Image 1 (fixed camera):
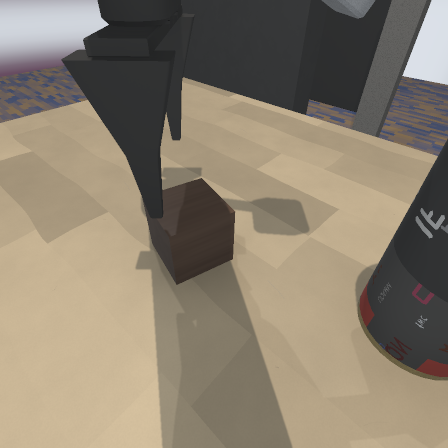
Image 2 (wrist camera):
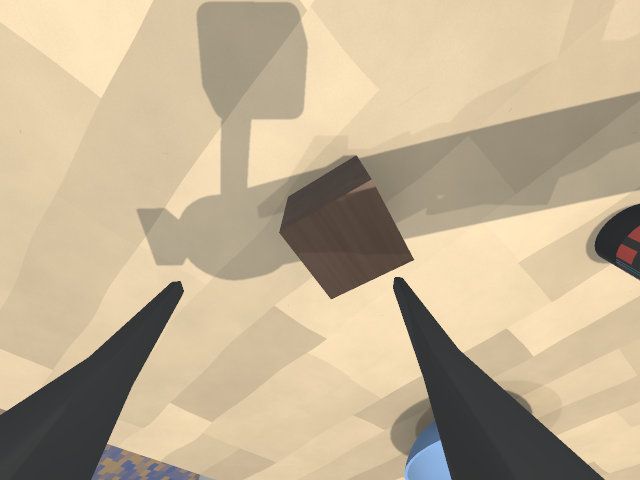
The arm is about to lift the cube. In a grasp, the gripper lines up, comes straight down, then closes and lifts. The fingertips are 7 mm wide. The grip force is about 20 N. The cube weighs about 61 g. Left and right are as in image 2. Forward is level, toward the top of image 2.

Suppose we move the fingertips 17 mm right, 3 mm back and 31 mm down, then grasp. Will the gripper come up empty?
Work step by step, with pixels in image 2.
Open fingertips: [237, 255] and [409, 252]
Their height above the table: 23 mm
Way in: clear.
The fingers overlap it by 24 mm from their tips.
They meet a corner or a slope.
That's too steep for friction to hold.
Answer: Yes

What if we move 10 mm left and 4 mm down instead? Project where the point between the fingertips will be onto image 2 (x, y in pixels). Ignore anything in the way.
[268, 279]

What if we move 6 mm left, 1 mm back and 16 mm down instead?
[280, 265]
